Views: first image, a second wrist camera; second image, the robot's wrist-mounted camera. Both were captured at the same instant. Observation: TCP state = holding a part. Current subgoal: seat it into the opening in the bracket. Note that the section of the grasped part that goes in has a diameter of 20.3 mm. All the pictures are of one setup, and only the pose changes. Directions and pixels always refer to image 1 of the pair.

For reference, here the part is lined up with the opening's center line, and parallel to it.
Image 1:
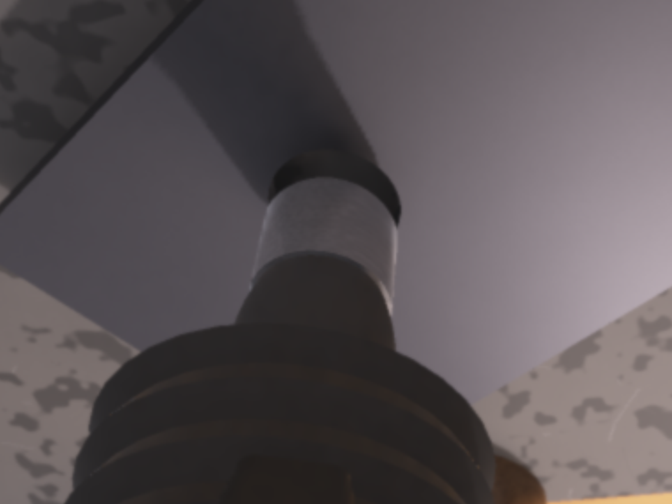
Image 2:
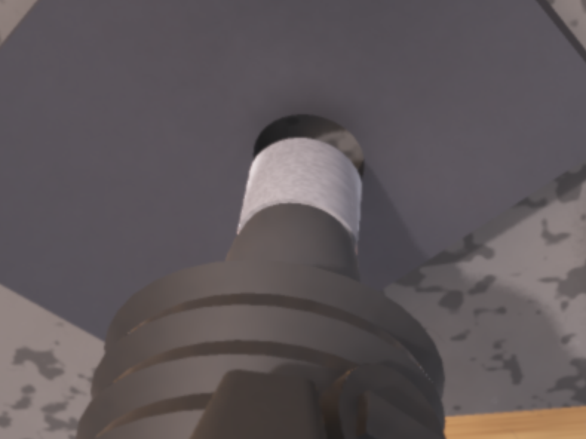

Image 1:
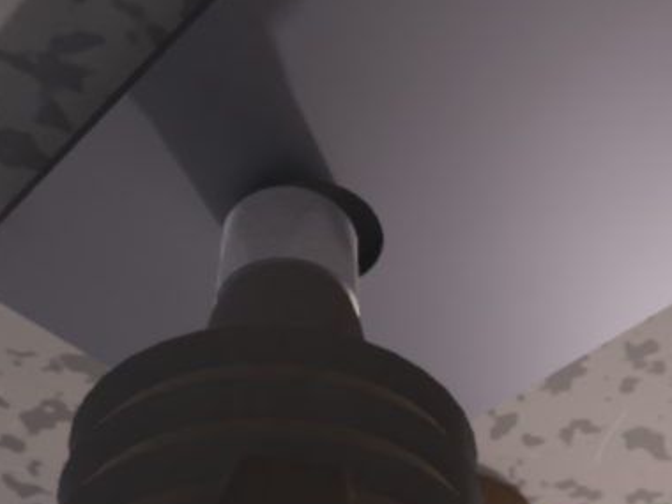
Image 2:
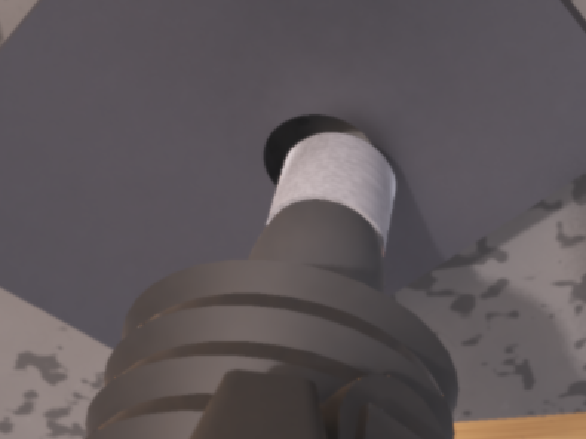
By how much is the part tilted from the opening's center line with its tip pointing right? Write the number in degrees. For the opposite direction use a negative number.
-5
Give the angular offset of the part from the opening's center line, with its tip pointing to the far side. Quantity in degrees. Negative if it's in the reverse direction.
+2
